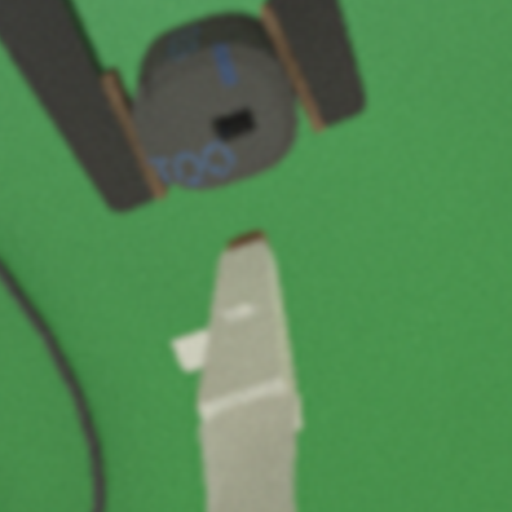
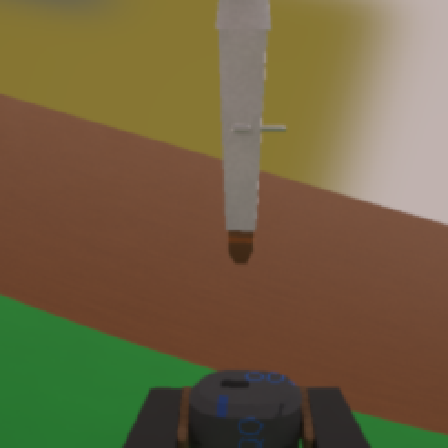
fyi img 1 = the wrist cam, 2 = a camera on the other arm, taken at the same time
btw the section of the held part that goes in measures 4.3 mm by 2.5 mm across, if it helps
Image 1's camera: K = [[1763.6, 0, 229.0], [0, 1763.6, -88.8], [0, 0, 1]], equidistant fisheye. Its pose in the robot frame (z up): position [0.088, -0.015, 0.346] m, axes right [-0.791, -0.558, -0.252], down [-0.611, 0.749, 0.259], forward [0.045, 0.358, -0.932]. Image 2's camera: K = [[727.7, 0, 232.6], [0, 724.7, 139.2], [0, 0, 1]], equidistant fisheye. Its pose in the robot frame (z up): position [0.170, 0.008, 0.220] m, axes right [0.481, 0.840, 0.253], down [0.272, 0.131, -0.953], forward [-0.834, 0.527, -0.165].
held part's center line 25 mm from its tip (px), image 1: (249,340)
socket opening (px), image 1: (234,125)
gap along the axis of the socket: 20.5 mm
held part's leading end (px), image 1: (248,237)

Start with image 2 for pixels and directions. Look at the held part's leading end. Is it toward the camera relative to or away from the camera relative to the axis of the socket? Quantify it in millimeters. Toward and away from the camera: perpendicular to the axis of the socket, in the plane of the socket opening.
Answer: 5.7 mm away

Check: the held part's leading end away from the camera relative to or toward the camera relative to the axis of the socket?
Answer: away

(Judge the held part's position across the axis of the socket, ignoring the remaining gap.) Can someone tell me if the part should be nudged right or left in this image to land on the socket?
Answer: It should be nudged left.

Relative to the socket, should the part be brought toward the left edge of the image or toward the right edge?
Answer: It should be brought toward the left edge.
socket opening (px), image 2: (234,383)

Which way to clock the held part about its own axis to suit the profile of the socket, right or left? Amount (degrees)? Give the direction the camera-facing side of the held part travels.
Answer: Hard to tell from this view: probably between 10° left and 20° right. I'd look again from closer, or from another side.
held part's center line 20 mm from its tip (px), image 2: (242,147)
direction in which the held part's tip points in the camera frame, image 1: [0.01, -0.22, 0.98]
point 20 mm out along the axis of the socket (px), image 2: (235,274)
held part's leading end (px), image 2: (240,262)
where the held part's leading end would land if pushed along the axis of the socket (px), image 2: (239,370)
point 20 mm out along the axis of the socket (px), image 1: (233,188)
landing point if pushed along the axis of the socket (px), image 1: (247,169)

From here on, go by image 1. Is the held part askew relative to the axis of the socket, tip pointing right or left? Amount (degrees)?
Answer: 0°
